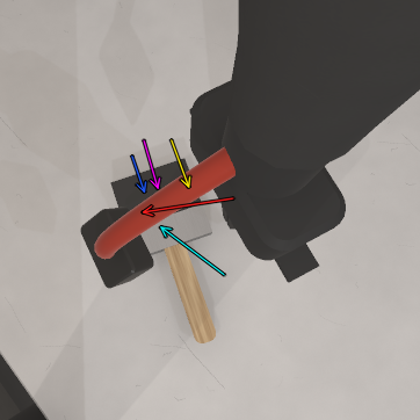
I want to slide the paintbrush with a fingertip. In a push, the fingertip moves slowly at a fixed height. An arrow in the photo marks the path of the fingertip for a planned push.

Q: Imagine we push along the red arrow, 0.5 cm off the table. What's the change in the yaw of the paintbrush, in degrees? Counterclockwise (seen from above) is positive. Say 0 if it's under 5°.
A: 34
